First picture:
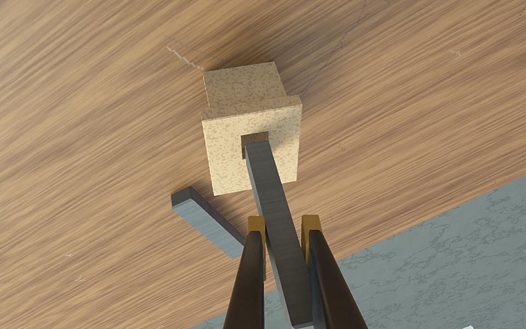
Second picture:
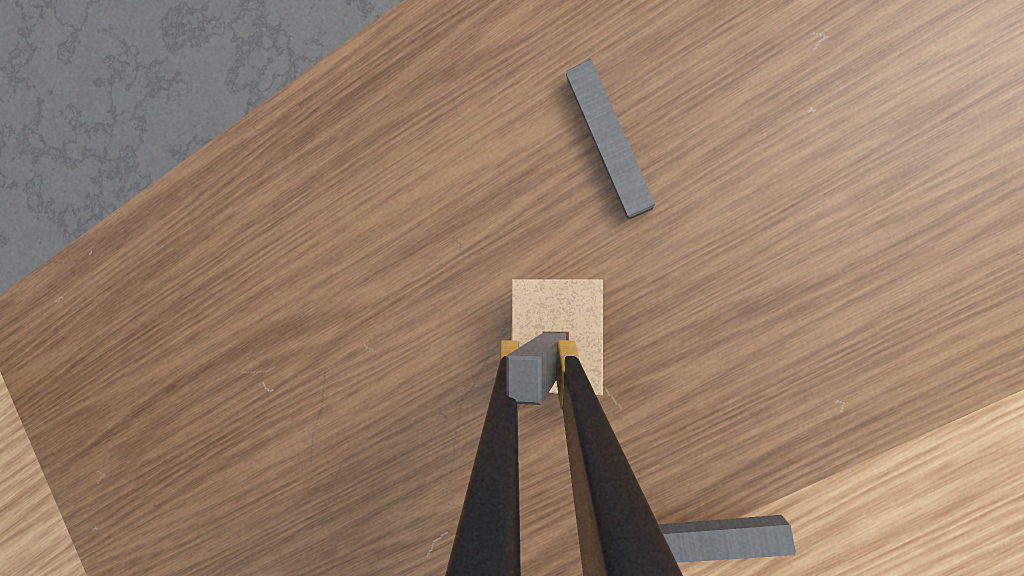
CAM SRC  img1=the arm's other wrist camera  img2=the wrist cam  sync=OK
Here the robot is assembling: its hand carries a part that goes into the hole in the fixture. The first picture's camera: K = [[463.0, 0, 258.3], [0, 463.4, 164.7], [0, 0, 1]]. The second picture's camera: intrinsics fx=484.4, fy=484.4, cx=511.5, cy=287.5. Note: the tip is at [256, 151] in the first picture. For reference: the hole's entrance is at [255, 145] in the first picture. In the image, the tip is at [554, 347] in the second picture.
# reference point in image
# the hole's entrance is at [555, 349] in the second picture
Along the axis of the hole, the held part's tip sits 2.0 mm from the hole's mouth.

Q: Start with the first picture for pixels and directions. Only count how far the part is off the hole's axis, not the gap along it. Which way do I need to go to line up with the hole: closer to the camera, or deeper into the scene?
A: Closer to the camera.
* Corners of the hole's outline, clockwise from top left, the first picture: [241, 135], [268, 131], [268, 155], [242, 159]
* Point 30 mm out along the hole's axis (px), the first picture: [274, 214]
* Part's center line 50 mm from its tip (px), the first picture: [291, 278]
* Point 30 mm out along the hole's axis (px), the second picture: [544, 360]
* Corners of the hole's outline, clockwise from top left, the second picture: [542, 331], [568, 332], [568, 366], [542, 366]
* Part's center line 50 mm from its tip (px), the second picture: [534, 369]
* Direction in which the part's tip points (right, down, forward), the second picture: [0.20, 0.01, 0.98]
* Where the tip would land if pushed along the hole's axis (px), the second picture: [555, 347]
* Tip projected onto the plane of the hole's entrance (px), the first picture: [255, 147]

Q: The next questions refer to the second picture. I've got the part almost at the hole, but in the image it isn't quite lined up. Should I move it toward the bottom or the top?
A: bottom

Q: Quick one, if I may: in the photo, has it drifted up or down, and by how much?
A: Up, 0.7 mm
